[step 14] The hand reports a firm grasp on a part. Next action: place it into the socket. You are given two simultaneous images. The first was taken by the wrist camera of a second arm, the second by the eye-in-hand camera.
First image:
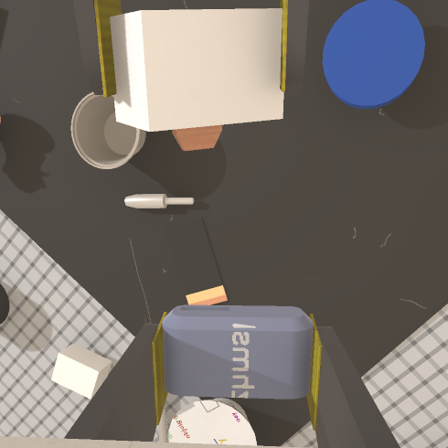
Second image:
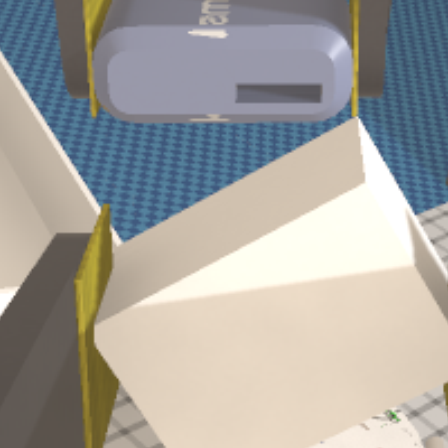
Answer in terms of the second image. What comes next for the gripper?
Tilt the part's back end 8.7 degrees away from the viewer, pivoting on its tip. Turn it 29.7 degrees clockwise, as seen from its back end. Shift the part 1.5 mm to the left and 1.6 mm toward the viewer. Then slide it straight in.

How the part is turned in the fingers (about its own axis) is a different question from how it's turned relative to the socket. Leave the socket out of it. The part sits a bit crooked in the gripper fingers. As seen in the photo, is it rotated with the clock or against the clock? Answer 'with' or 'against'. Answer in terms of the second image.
against
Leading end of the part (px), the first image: x=198, y=149
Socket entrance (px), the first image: x=204, y=308
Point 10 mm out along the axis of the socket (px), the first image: x=204, y=268
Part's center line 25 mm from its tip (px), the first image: x=194, y=22
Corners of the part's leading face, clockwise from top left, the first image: x=182, y=150, x=210, y=147, x=213, y=147, x=185, y=151
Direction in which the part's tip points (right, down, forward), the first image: [0.04, 0.89, 0.45]
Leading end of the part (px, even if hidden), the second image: x=282, y=243
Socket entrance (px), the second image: x=278, y=93
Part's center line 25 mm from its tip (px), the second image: x=278, y=341
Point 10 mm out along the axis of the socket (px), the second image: x=276, y=125
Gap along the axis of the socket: 37.0 mm
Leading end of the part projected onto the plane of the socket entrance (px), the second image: x=288, y=104
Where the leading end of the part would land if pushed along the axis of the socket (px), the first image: x=199, y=306

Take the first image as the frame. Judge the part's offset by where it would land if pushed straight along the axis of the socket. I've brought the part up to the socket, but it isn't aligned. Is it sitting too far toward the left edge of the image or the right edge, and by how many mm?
The left edge, 1.2 mm

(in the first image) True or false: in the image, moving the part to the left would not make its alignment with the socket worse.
False

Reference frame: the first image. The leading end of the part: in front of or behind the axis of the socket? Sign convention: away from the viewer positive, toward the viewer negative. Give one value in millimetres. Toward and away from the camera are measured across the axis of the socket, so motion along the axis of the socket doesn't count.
1.8

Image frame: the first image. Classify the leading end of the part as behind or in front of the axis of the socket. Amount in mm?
Behind, 1.8 mm
